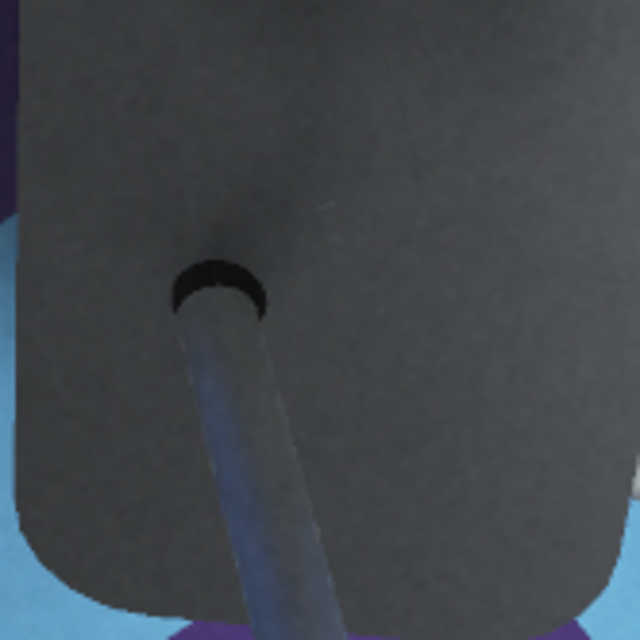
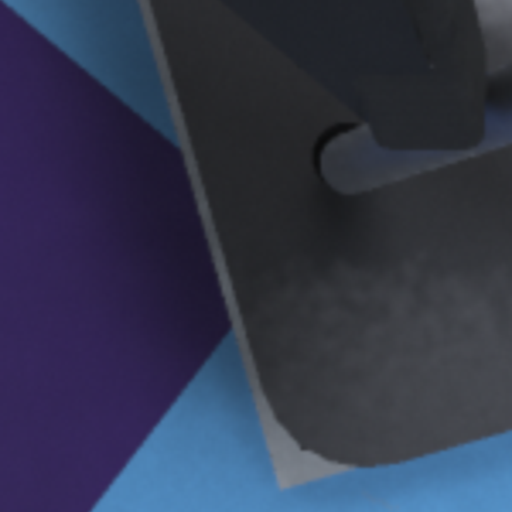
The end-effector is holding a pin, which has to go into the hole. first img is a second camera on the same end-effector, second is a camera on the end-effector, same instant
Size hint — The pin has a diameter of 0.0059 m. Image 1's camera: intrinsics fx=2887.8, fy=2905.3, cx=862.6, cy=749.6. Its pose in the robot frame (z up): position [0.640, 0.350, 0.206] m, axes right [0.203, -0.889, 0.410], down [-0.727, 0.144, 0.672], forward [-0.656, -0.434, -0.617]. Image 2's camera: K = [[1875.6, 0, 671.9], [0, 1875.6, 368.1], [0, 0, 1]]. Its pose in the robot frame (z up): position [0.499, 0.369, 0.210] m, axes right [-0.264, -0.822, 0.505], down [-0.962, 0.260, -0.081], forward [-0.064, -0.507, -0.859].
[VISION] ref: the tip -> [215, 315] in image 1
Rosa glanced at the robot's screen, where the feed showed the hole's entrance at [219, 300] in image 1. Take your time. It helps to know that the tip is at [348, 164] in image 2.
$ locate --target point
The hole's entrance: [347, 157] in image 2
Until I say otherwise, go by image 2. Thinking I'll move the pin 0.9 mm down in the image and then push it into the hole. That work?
Not yet. That move goes the wrong way. Tilt the pin's tail end 13.3° left, pivoting on its tip. Shift the pin 0.9 mm up in the image. Then push it straight in.
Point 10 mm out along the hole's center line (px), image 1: [210, 380]
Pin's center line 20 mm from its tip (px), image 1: [263, 497]
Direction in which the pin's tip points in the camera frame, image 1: [-0.31, -0.72, 0.62]
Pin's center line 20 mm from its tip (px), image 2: [409, 141]
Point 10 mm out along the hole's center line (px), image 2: [351, 146]
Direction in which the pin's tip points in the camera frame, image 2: [-0.43, 0.01, 0.90]
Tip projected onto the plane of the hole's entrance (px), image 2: [347, 165]
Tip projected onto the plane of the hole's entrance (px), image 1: [216, 309]
